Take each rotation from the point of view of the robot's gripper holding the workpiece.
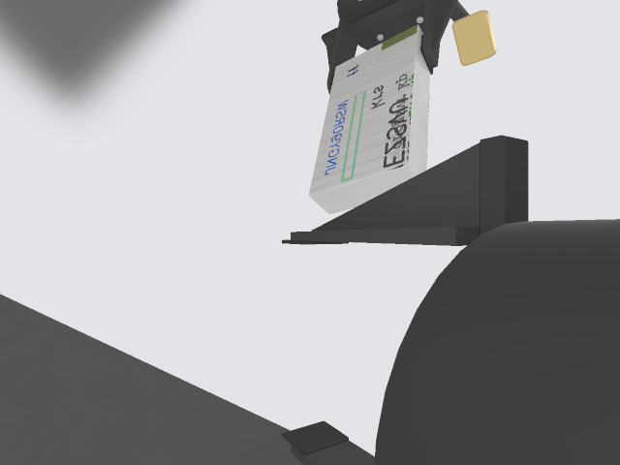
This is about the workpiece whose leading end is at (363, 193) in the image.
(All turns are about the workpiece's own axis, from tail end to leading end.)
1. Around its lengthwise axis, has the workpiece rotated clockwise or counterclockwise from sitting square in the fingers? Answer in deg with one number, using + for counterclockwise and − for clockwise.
-4.4
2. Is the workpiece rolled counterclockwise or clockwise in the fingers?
clockwise
